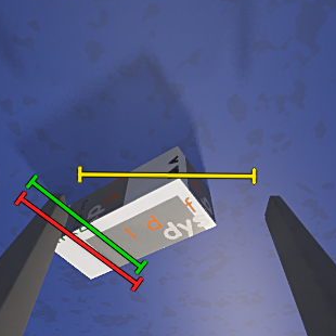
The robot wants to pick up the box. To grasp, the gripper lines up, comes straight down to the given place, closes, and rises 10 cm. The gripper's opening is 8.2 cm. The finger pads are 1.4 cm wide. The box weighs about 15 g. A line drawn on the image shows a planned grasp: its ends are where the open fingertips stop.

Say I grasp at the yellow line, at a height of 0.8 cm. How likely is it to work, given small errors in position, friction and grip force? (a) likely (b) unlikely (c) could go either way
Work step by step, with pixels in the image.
Open fingertips: [79, 174] and [254, 176]
Way in: clear.
The fingers overlap it by 1.6 cm from their tips.
They meet a corner or a slope.
That's too steep for friction to hold.
Answer: b
